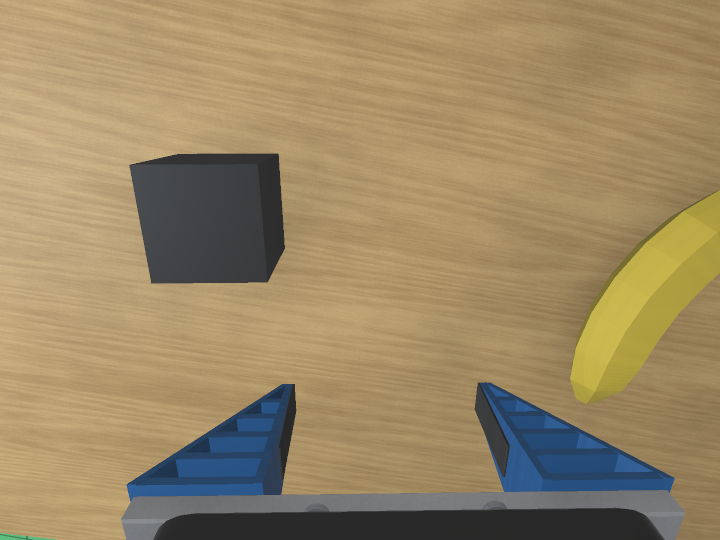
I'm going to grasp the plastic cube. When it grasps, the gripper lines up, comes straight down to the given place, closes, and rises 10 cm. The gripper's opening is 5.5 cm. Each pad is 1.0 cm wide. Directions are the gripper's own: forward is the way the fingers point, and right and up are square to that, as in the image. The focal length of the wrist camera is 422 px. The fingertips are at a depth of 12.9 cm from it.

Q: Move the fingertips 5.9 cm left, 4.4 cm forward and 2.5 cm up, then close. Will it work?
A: Yes

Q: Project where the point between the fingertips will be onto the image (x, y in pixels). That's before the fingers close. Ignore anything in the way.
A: (224, 270)

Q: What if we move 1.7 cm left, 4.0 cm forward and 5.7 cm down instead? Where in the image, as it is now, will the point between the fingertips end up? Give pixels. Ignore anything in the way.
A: (338, 449)

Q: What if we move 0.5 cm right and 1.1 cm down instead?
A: (400, 425)
